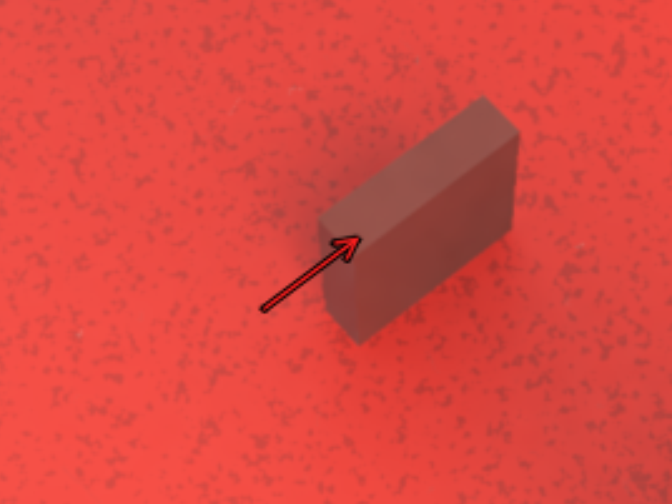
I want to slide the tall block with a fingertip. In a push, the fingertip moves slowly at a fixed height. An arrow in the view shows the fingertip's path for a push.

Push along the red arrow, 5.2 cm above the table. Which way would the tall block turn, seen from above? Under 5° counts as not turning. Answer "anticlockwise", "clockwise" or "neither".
neither
